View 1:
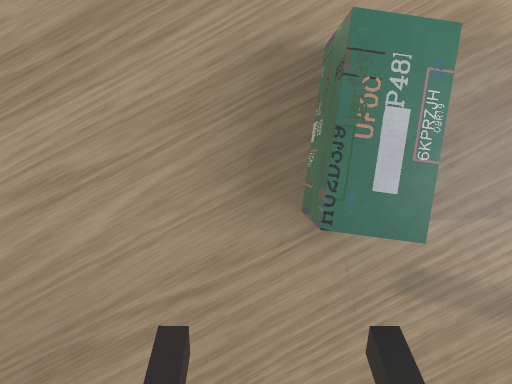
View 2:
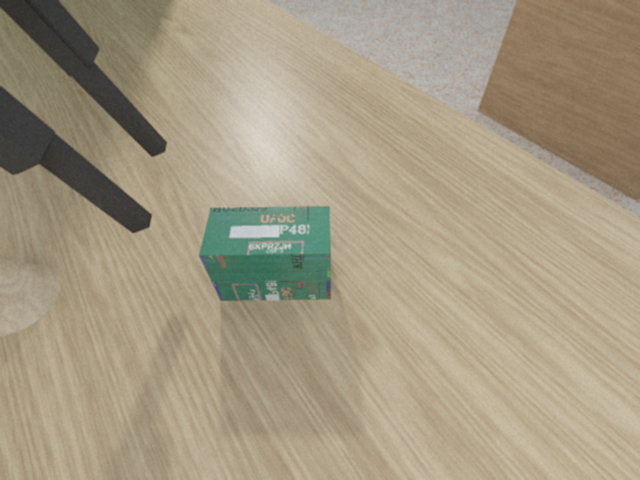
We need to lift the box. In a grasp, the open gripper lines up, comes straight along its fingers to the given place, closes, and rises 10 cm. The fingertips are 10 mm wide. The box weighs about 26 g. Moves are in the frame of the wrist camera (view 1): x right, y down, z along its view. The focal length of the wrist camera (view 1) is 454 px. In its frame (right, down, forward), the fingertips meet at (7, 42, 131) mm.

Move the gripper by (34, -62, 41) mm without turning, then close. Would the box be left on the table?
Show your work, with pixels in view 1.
Open fingertips: (295, 136) and (429, 138)
Their height above the table: 12 mm
Way in: clear.
The fingers overlap it by 39 mm from their tips.
Width at the pads: 34 mm
Once gripped, the pads press on it about 5° from head-on.
Weight: about 26 g
Center of mass: (368, 132)
The pads can hold that.
Answer: No

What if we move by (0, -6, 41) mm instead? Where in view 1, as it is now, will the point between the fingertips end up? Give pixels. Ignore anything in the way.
(273, 286)

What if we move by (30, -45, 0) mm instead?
(381, 181)
